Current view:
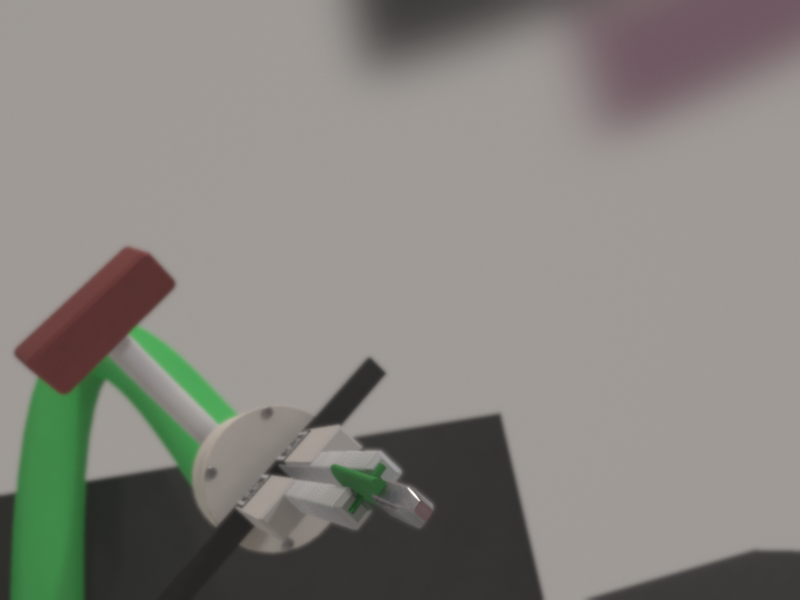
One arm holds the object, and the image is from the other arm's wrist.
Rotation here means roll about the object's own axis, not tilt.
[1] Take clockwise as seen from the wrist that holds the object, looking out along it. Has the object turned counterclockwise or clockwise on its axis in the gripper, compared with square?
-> Clockwise
